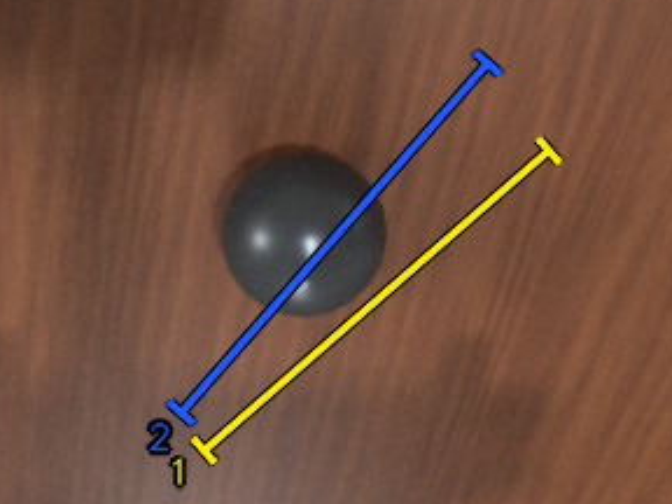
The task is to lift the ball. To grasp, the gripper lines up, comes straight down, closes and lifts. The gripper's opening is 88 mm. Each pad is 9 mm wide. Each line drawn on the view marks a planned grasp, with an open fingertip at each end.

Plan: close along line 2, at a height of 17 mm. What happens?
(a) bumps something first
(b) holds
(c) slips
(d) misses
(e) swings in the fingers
b
